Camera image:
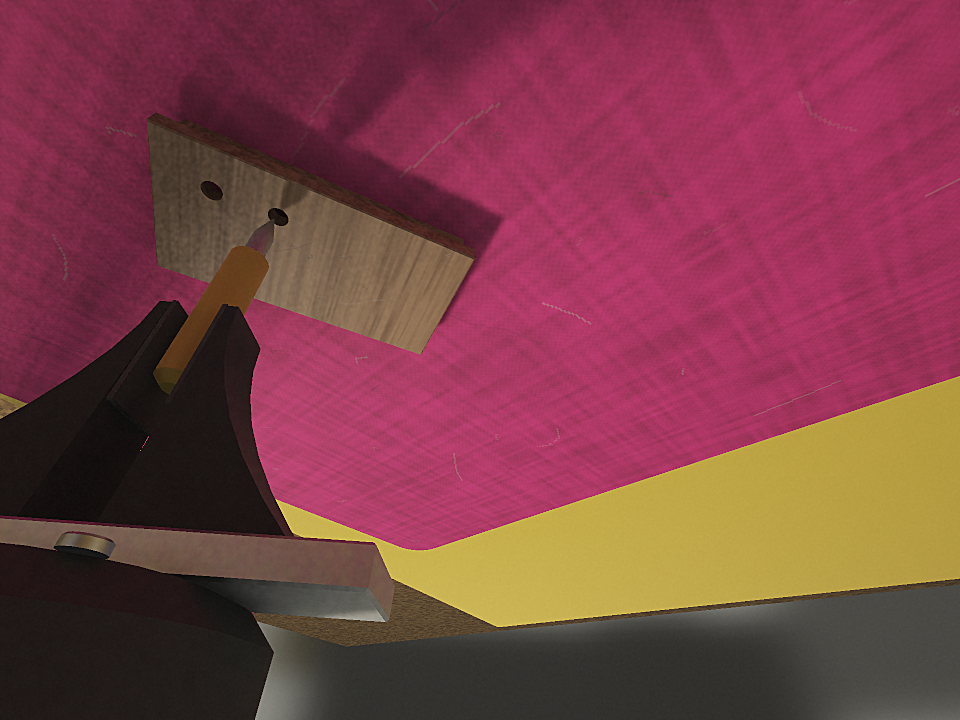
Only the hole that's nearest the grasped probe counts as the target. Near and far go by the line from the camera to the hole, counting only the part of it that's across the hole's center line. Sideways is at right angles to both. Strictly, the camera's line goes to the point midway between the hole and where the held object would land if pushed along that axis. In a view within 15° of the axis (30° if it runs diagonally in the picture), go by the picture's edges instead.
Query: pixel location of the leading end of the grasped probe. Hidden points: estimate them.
(273, 220)

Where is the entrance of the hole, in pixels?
(278, 217)

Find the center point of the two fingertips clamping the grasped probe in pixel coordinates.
(214, 323)

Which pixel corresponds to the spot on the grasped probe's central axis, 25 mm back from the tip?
(236, 283)

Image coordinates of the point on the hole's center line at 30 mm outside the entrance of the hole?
(233, 286)

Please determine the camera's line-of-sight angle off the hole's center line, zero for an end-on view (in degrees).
38°

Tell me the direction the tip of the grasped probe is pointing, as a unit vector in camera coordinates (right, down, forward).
[0.05, -0.78, 0.62]

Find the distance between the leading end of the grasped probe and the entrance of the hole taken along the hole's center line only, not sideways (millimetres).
2.1 mm

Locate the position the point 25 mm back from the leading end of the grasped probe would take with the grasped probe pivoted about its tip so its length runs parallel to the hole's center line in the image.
(235, 277)

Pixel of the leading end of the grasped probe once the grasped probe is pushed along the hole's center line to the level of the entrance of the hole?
(276, 216)

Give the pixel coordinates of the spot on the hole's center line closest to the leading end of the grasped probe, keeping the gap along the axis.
(275, 221)

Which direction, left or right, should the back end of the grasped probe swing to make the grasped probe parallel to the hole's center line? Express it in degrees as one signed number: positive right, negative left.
-2

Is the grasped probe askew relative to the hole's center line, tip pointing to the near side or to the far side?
Near side

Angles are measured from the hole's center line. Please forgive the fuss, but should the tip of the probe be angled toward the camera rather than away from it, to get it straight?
No

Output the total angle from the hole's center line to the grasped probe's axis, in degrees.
4°
